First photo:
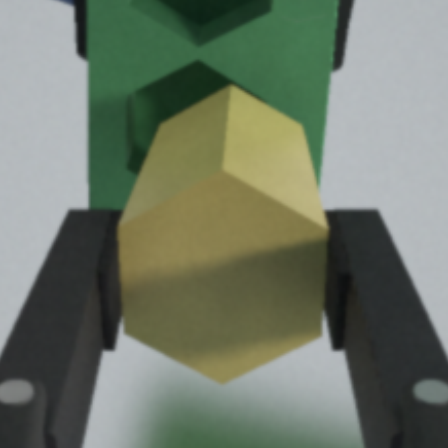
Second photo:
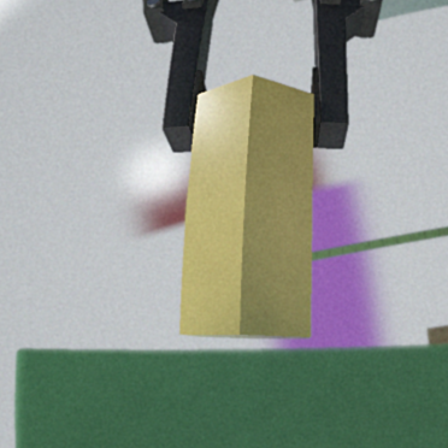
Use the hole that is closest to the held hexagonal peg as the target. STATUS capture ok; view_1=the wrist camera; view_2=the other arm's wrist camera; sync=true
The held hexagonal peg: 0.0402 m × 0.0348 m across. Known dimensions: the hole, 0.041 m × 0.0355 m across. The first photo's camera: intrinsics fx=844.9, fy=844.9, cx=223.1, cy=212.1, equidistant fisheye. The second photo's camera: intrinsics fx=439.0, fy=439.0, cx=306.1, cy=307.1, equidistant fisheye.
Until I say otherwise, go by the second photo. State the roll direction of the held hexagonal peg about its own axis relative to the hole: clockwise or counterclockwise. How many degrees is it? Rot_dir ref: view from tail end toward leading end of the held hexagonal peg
counterclockwise, 3°
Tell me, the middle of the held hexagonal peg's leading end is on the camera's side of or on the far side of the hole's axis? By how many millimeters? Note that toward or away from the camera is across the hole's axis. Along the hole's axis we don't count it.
far side, 4.3 mm
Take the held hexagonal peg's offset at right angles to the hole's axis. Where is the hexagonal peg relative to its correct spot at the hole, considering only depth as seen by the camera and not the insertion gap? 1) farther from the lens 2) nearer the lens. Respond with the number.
1
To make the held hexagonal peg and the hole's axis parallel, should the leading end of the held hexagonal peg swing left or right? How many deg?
right, 1°
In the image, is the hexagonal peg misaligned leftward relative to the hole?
Yes
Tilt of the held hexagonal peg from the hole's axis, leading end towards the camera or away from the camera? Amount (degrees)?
away, 6°
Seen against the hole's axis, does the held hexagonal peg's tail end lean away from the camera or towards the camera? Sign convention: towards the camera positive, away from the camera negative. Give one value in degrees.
6
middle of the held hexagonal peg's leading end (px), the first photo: x=231, y=163
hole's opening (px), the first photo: x=194, y=135
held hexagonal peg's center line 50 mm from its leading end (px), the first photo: x=225, y=236
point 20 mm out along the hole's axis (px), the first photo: x=192, y=164
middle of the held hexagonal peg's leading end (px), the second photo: x=247, y=337
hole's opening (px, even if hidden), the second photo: x=280, y=373
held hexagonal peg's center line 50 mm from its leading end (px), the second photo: x=253, y=170
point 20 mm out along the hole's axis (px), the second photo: x=280, y=300
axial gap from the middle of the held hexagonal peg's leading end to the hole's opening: 10.4 mm
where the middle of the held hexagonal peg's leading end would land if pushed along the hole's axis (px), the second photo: x=248, y=373
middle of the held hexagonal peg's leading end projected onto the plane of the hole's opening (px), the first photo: x=230, y=149
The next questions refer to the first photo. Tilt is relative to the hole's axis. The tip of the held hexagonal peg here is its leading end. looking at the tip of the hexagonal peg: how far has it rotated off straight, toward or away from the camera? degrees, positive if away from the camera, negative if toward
+5°
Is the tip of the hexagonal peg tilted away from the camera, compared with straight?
Yes
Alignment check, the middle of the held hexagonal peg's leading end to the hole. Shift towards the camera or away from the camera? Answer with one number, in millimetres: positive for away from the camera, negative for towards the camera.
-3.4
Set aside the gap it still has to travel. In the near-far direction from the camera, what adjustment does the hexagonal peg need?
Move it nearer the camera.
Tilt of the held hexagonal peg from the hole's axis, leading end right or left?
right
